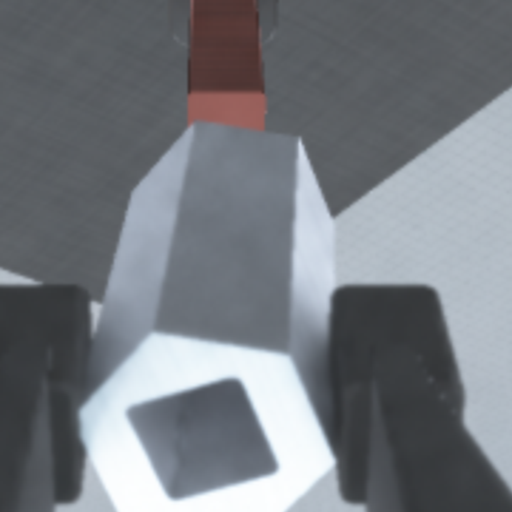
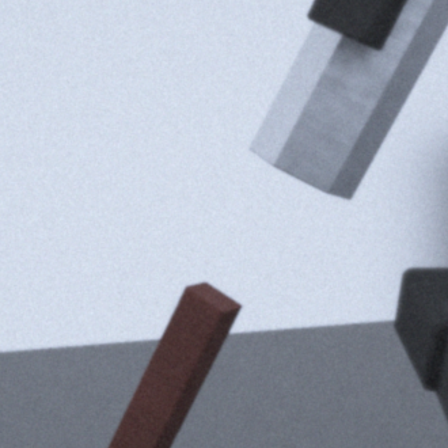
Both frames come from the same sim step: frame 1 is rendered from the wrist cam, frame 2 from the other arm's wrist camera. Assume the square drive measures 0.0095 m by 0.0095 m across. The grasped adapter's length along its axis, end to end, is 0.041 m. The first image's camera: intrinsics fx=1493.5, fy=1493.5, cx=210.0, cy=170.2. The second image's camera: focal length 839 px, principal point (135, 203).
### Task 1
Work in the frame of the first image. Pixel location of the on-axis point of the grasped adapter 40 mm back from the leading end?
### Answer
(203, 436)

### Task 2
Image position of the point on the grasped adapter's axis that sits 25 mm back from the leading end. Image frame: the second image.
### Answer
(365, 51)

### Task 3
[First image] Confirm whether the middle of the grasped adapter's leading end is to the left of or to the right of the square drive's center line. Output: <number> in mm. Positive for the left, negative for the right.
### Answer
-0.6

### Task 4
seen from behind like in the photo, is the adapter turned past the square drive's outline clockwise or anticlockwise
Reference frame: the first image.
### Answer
anticlockwise

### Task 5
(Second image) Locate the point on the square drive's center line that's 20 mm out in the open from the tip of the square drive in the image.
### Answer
(258, 207)

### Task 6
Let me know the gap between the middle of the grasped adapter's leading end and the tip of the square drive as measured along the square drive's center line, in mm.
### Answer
29.4 mm

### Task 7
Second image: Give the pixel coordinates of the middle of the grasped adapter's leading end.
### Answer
(299, 174)

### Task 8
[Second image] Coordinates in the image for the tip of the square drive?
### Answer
(214, 296)

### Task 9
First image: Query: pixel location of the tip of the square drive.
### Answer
(226, 128)

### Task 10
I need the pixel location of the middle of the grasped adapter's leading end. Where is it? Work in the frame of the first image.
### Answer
(233, 206)

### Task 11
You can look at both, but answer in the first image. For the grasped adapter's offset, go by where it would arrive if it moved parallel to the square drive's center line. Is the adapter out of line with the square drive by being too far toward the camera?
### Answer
Yes

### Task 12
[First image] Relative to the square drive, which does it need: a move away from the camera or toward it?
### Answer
away

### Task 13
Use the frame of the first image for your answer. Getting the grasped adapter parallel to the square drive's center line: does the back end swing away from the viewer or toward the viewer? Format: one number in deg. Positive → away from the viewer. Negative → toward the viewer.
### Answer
0

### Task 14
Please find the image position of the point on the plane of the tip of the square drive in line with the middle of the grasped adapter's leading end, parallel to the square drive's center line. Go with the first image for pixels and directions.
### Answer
(230, 94)

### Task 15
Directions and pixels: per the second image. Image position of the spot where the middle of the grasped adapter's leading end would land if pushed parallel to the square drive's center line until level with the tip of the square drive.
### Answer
(231, 308)

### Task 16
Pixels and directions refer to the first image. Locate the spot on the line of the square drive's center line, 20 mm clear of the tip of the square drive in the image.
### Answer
(227, 203)

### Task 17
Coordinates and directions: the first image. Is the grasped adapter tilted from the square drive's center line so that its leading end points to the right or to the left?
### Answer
Right

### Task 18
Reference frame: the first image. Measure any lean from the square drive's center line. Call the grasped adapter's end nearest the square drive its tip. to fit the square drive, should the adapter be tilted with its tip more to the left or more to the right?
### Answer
left

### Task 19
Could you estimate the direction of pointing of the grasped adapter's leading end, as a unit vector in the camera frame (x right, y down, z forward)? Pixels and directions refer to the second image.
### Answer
[-0.44, 0.88, 0.20]

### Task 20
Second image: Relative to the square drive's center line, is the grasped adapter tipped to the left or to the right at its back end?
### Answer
Right

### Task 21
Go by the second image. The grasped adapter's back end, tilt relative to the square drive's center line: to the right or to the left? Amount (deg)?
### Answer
Right, 2°

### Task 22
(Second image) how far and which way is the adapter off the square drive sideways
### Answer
4.1 mm right
